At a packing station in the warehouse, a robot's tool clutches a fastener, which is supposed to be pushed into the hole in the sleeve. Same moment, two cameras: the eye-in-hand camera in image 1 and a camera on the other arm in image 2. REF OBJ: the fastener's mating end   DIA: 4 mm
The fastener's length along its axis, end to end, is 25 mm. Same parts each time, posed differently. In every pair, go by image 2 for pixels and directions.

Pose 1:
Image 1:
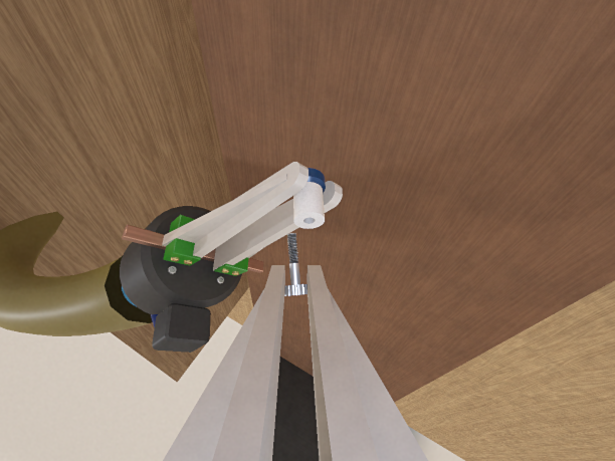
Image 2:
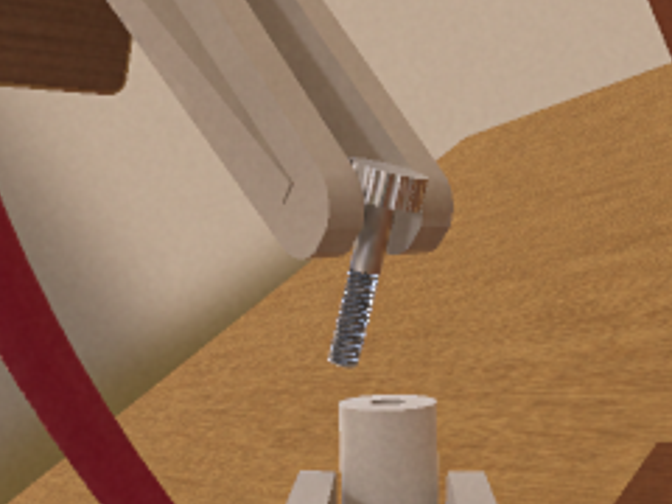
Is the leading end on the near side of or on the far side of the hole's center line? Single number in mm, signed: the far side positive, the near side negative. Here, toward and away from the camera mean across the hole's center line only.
-5.0
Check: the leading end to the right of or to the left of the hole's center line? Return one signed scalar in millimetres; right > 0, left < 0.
-5.6
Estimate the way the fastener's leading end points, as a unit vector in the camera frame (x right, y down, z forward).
[-0.24, 0.92, 0.32]

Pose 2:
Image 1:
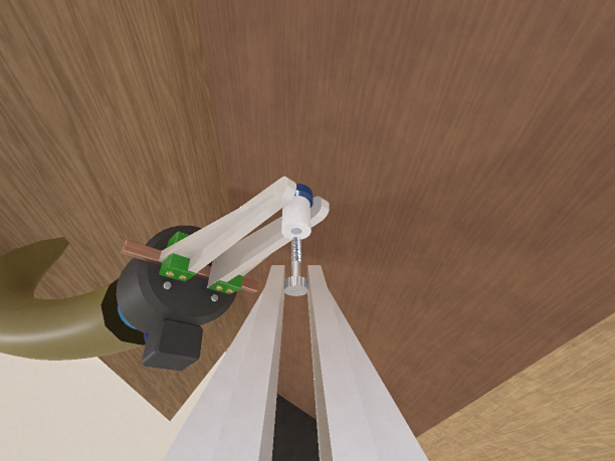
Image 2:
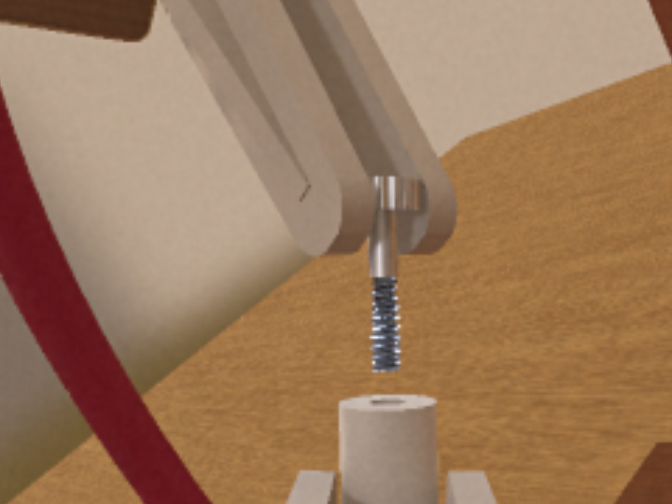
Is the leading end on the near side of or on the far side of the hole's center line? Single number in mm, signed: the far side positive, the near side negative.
0.0
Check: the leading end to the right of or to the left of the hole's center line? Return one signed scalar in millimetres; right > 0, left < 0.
0.0
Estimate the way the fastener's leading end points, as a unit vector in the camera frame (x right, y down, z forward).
[0.02, 0.99, 0.11]

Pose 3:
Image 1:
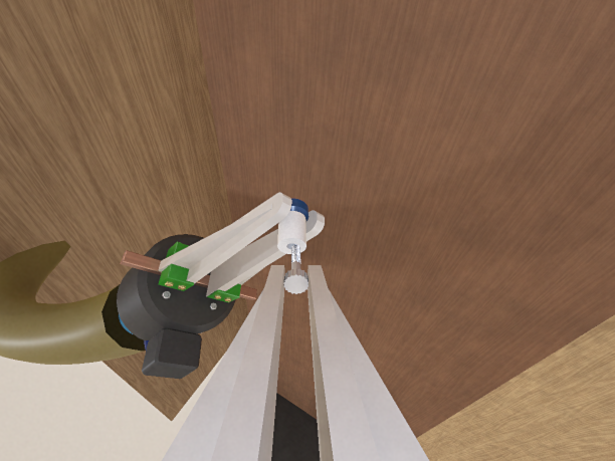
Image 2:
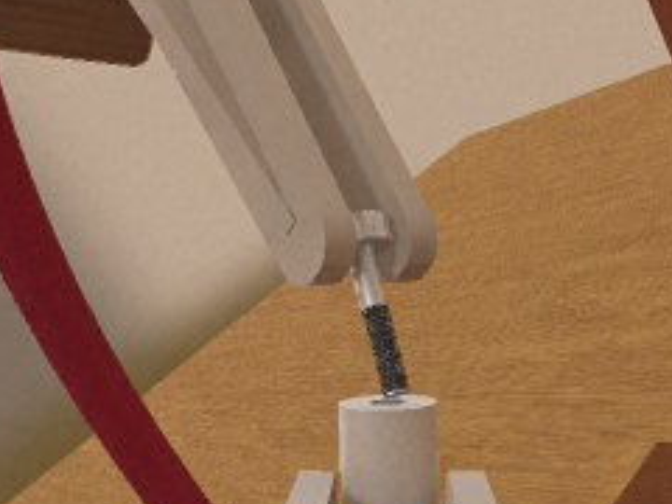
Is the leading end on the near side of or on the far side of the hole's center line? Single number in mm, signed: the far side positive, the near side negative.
1.1
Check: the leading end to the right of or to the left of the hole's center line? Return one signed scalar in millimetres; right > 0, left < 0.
1.4
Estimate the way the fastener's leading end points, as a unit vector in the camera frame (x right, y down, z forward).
[0.25, 0.95, -0.18]

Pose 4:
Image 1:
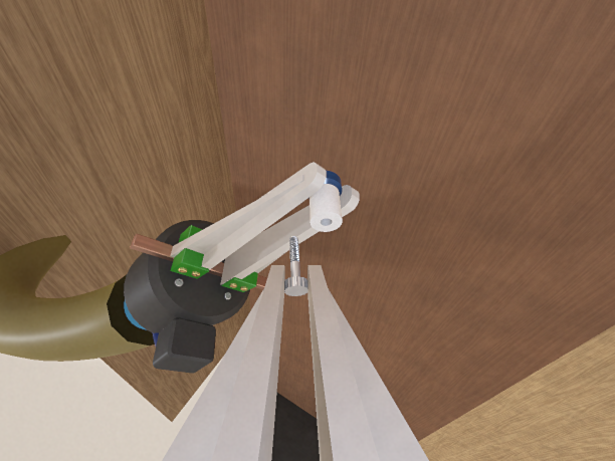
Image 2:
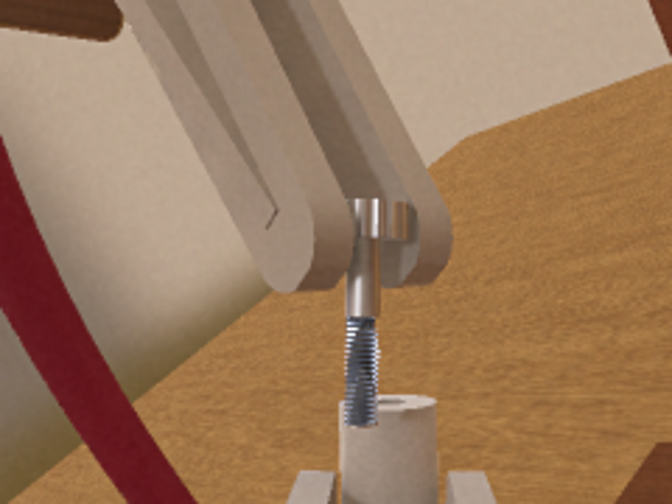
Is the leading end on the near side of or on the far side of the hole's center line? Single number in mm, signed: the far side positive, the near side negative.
-17.0
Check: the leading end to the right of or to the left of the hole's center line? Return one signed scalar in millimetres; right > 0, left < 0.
-3.4
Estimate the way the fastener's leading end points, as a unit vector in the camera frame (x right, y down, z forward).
[-0.02, 1.00, 0.10]

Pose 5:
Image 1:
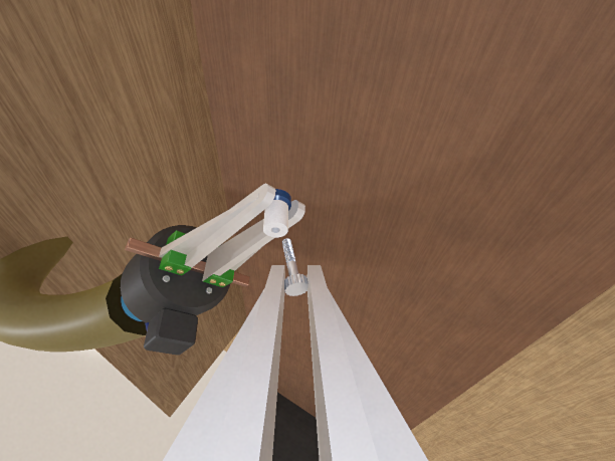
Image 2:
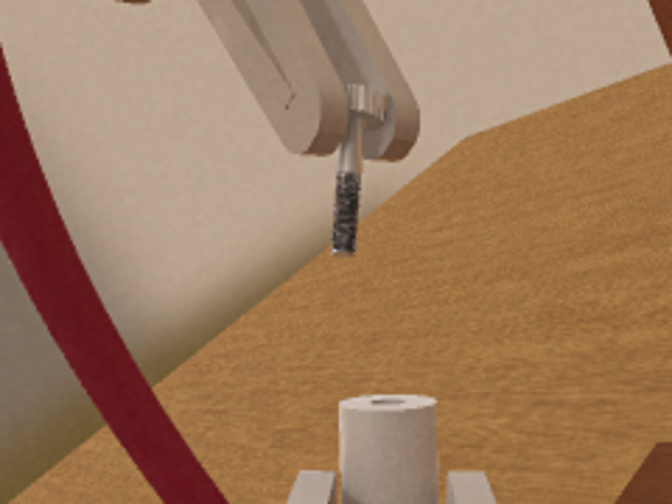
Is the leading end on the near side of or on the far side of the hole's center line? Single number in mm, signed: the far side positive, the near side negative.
17.9
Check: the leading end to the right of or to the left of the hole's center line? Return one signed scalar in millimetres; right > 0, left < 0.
-5.6
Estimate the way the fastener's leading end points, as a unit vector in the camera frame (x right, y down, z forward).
[-0.07, 0.99, -0.08]

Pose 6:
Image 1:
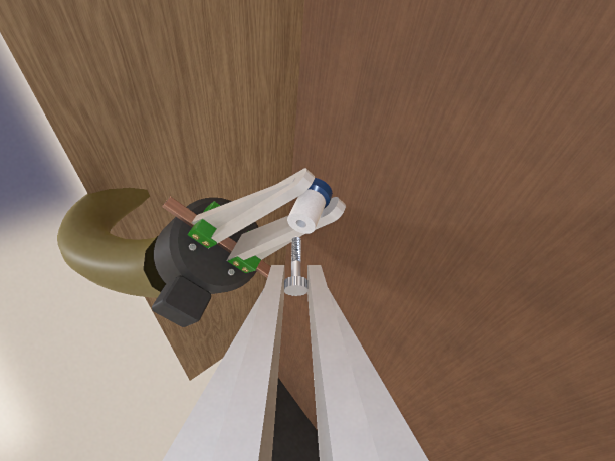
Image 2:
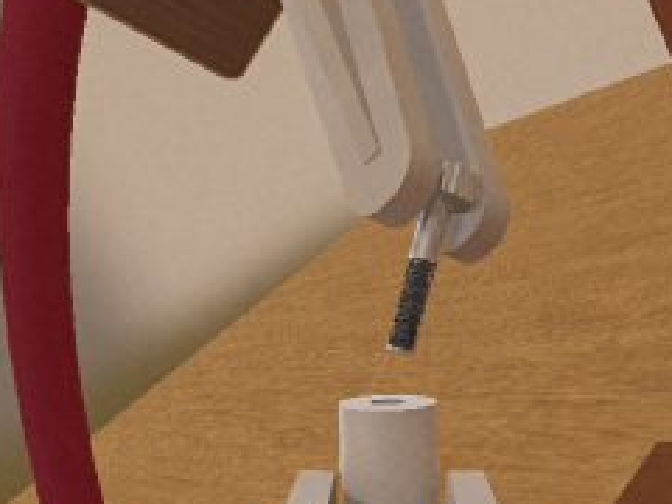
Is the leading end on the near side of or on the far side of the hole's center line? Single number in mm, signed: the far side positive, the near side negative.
-1.9
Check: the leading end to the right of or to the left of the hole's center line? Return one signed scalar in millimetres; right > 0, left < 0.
1.8
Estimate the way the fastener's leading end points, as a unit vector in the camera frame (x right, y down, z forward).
[-0.24, 0.96, -0.10]
